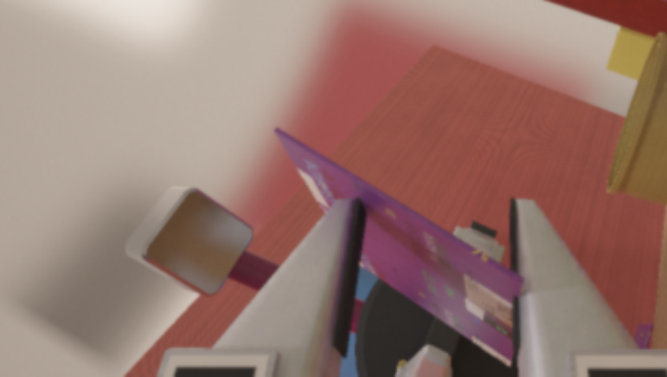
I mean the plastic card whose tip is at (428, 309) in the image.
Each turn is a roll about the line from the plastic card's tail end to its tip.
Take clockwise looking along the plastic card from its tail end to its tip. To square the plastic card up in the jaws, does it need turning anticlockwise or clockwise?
Anticlockwise
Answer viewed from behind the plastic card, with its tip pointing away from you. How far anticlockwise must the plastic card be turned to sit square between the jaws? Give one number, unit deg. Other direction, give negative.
30.0
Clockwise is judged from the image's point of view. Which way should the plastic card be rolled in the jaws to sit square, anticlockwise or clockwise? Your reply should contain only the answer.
Anticlockwise
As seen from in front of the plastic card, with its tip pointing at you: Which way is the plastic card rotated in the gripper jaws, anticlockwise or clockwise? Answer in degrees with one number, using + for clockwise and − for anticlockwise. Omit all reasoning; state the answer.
-30.0
